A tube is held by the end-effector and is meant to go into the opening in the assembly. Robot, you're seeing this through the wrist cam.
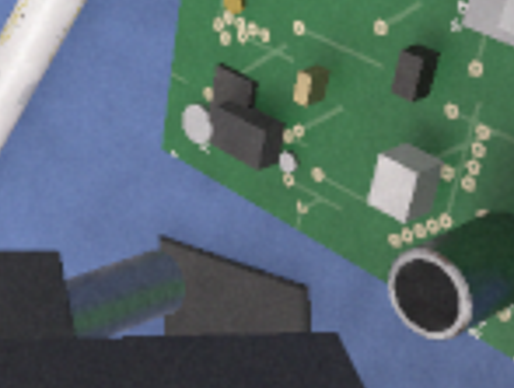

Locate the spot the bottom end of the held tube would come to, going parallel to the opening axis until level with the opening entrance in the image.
x=352, y=199

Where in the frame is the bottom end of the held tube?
x=161, y=281

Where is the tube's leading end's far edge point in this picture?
x=142, y=291

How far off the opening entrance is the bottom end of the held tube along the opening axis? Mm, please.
33.8 mm

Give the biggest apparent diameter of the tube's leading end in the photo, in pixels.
66 px

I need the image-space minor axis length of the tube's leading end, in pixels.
43 px

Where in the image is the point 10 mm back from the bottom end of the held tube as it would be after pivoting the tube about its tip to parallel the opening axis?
x=96, y=309

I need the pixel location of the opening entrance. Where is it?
x=426, y=295

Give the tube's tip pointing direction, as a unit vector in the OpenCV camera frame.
[0.80, -0.26, 0.54]

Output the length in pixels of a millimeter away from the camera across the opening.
6.1

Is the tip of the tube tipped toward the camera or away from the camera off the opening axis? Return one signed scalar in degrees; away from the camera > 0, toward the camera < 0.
+3

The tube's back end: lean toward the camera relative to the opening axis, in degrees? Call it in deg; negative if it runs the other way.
+3

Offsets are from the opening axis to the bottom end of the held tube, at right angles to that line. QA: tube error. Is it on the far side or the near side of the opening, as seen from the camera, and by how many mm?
Far side, 3.7 mm

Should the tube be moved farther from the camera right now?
No

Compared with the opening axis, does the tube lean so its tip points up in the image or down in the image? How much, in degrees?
Down, 2°
